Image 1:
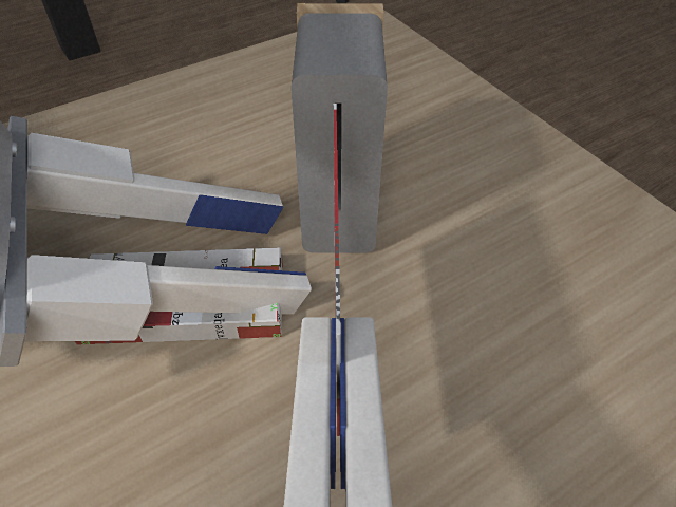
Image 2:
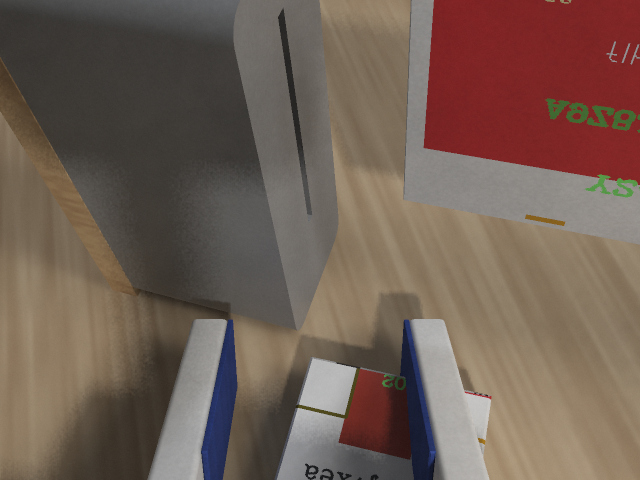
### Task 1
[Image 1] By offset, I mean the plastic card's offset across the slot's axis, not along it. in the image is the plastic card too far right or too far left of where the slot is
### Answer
too far left

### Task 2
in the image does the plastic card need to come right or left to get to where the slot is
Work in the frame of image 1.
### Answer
right

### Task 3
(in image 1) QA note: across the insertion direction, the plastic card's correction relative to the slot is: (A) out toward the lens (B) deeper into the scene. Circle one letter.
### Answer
B

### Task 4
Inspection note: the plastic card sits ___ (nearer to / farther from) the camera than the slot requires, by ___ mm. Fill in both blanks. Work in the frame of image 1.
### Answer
Nearer to, 15 mm
